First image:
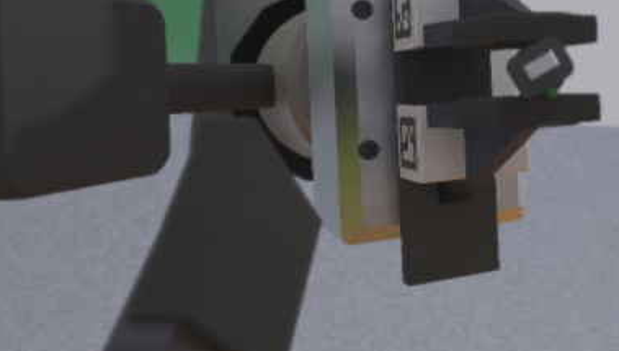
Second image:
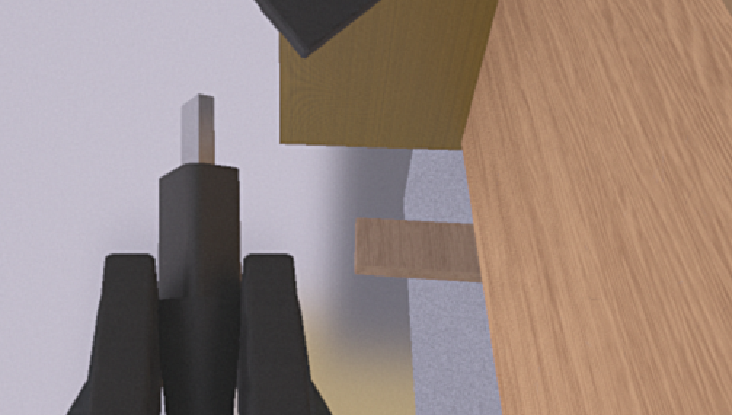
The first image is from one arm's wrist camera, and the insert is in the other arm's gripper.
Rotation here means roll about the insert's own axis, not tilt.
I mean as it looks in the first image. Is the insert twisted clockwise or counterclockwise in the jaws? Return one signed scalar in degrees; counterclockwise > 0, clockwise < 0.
+28
